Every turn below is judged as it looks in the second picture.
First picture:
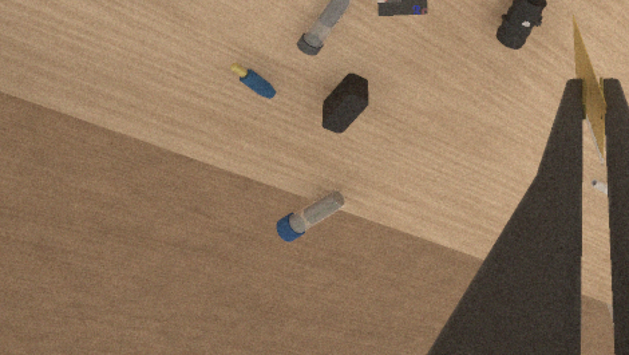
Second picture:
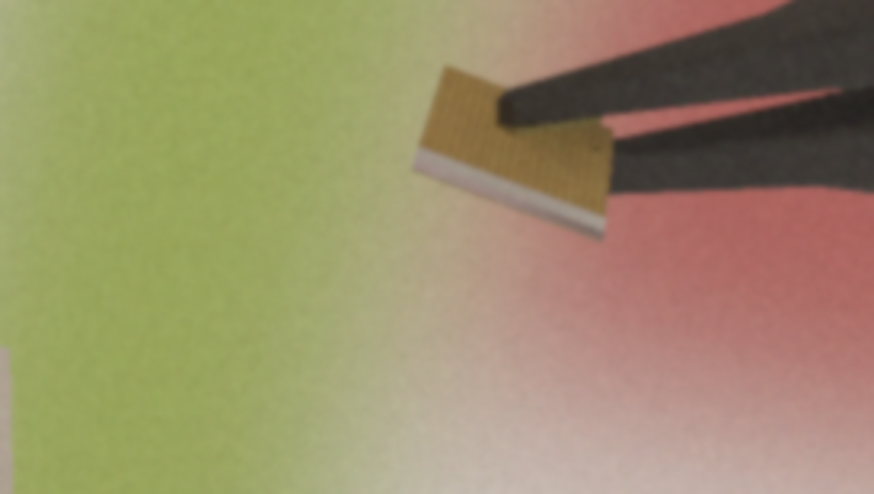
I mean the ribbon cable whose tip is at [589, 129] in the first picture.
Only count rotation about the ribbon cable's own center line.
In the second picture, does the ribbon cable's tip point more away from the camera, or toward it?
Toward
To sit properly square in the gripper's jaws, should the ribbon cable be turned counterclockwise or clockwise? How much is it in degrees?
Counterclockwise, 18 deg
